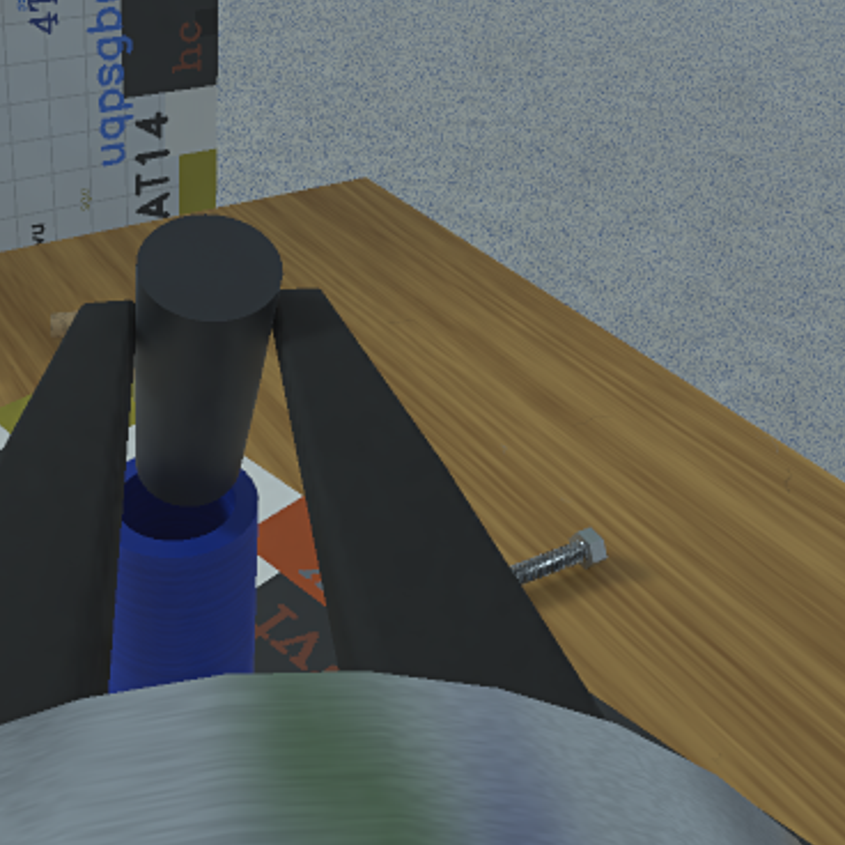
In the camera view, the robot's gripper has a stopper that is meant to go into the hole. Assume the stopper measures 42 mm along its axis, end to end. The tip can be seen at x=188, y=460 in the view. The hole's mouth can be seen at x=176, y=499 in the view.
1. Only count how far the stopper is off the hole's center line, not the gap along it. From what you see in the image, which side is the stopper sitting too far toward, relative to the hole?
The right

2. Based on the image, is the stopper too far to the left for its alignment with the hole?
No

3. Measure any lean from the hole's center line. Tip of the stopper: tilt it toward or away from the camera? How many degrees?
Toward, 19°

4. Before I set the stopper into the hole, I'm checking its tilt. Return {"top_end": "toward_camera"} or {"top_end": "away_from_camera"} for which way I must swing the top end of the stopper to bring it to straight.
{"top_end": "away_from_camera"}

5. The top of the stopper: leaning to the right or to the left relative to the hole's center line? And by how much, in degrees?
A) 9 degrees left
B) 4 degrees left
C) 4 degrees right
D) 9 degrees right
C

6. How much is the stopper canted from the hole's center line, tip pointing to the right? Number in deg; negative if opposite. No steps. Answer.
-4

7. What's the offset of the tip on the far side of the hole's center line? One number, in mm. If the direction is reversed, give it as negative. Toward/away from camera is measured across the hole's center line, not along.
4.1

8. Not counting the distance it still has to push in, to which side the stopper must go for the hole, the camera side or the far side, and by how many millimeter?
To the camera side, 4.1 mm.

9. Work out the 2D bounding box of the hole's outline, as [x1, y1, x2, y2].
[116, 462, 235, 540]

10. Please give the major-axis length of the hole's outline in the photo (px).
120 px

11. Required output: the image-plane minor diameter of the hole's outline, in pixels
77 px

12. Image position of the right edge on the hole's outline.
x=235, y=498

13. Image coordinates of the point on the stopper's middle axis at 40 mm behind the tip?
x=208, y=276

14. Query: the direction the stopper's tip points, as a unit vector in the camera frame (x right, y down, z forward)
[-0.13, 0.73, 0.67]

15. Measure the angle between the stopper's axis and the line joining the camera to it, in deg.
34 degrees

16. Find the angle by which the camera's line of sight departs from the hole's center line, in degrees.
51 degrees

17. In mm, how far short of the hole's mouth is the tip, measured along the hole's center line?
3.9 mm

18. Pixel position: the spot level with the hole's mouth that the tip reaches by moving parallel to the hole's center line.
x=188, y=481
